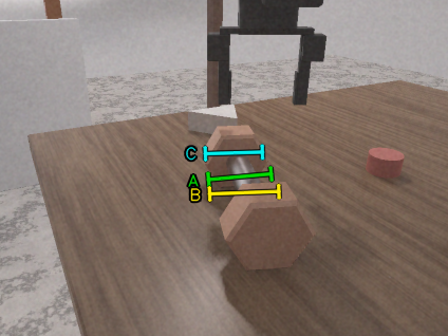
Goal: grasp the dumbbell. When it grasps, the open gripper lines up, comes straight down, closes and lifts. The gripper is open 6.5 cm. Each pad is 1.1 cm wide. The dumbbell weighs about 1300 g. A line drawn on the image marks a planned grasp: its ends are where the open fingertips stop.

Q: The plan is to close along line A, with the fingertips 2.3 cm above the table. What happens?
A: It swings in the fingers, since they grip too far from its center of mass.
